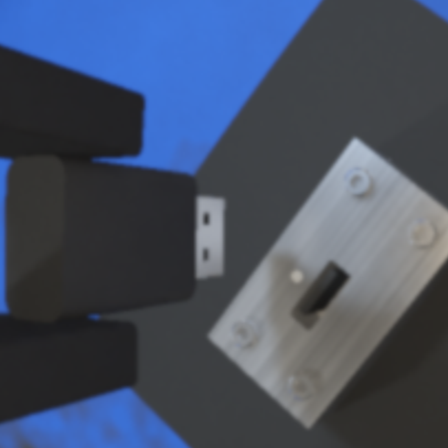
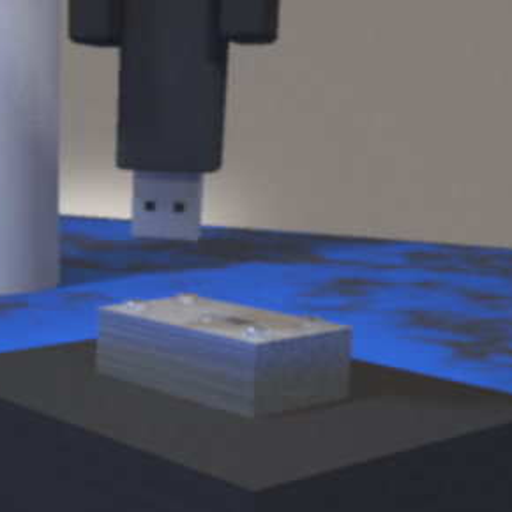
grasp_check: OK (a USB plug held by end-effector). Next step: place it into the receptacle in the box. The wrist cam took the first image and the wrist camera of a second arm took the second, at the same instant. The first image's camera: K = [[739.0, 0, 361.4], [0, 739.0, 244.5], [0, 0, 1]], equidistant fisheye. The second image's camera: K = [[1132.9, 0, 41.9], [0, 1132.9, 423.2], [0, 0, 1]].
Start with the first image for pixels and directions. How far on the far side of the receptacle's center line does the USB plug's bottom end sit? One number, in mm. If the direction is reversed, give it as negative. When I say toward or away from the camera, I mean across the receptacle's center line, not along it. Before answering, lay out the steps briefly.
The first image: tip at [211, 236], receptacle at [319, 295]
The second image: tip at [165, 237], receptacle at [225, 319]
Let g be the gap along the axis, d the offset away from the first image's camera, and s the offset downward in the first image
s ≈ -10.6 mm
In the first image it looks 15.3 mm out along the axis: 0.33 g + 0.94 d + 0.12 s = 15.3
In the second image it looks 14.4 mm out along the axis: 0.98 g - 0.18 d - 0.01 s = 14.4
Solving: g = 16.7 mm, d = 11.8 mm
Final answer: 11.8
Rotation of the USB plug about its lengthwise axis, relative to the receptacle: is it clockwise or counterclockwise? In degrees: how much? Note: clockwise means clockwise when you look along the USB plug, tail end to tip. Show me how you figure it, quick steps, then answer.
Across its tip, its midline runs from [210, 274] to [211, 197]
Matched to the receptacle, that would run from [190, 265] to [232, 205]
So it's rolled about 37° counterclockwise
Final answer: counterclockwise, 37°
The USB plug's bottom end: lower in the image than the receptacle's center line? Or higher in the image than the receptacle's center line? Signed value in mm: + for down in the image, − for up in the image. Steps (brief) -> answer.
Tip at [211, 236], receptacle at [319, 295]
Gap along the axis ≈ 16.7 mm
Pushed straight in, it lands at [254, 238]
Its miss has a component of 61.0 px up in the image
Scale that way ≈ 5.73 px/mm
Offset = 61.0 / 5.73 = 10.6 mm
Final answer: -10.6
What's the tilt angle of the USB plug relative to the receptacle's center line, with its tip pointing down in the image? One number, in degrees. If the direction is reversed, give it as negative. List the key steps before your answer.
Tip at [211, 236]
30 mm back along its center line: [95, 237]
If it were straight, that would be at [98, 231]
The difference has a component of 6.1 px down in the image
At about 8.27 px/mm, that's 6.1 / 8.27 = 0.7 mm
Its tail end leans asin(0.7 / 30) = 1° that way, so its tip points up in the image
Final answer: -1
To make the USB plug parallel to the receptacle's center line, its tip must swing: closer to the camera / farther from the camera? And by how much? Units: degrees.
farther, 1°
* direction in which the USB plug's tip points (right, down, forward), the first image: [0.29, -0.02, 0.96]
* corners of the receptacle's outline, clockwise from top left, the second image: [194, 315], [212, 313], [258, 322], [239, 325]
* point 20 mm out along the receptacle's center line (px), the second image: [230, 213]
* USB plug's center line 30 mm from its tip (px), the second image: [173, 63]
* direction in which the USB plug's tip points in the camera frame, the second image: [-0.01, 0.95, 0.30]
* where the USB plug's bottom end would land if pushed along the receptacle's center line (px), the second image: [163, 328]
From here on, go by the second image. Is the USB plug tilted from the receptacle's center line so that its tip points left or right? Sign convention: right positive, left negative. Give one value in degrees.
-1
